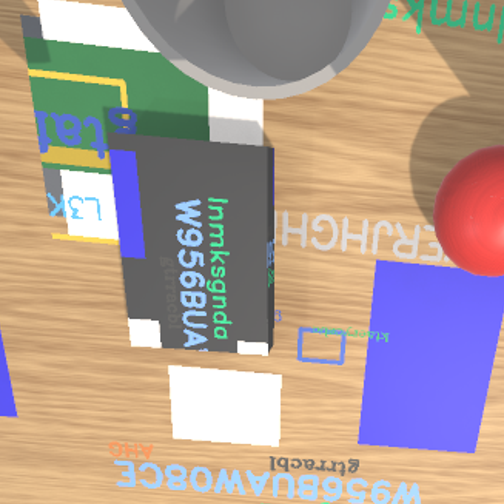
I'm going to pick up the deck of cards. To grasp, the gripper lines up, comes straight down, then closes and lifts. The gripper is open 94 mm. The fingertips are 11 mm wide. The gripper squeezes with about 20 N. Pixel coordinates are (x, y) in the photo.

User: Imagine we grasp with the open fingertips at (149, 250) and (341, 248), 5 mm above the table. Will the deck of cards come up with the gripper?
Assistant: No.
